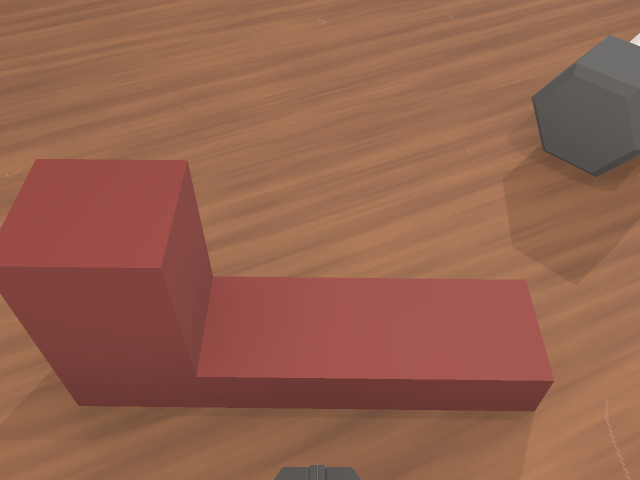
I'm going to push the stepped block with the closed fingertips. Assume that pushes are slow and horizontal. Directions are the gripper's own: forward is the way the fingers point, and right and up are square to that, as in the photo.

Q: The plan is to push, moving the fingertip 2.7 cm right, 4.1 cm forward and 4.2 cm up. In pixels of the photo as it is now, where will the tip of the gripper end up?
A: [404, 287]

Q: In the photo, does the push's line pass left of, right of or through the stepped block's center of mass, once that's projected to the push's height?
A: Right of it

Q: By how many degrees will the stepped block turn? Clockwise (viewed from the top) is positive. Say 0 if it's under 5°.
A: -32

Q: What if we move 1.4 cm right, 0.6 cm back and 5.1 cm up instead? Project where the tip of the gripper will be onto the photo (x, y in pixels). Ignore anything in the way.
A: [380, 272]
